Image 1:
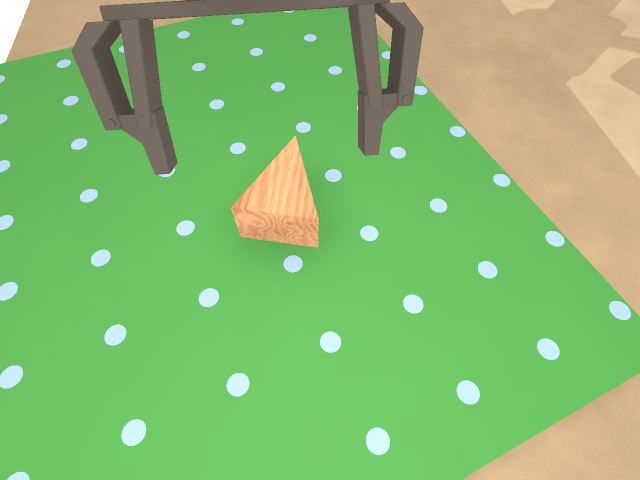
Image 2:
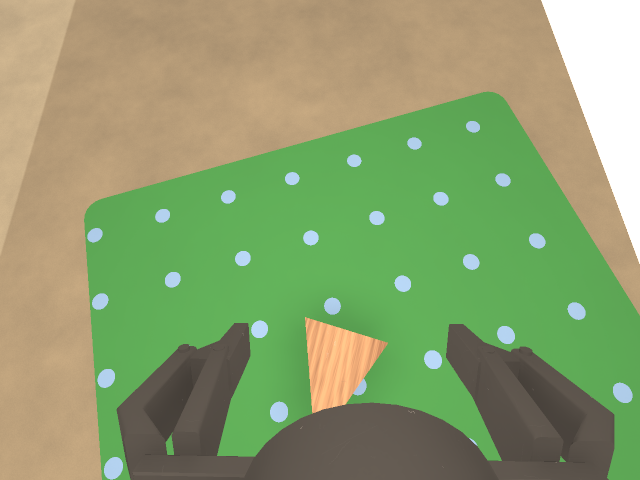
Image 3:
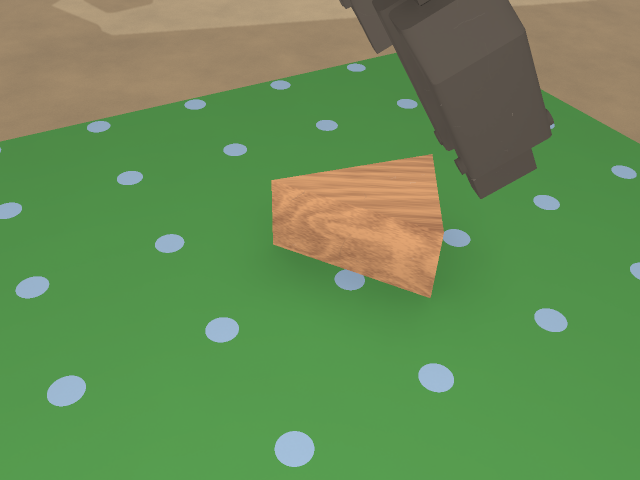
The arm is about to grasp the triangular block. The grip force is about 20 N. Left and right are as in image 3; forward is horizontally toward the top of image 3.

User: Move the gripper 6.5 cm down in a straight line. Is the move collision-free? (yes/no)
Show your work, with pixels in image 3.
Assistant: Path of the gripper's tip: (438, 96) to (416, 231)
Height above the table: 7.8 cm to 1.3 cm
Nothing is in the way.
Answer: yes
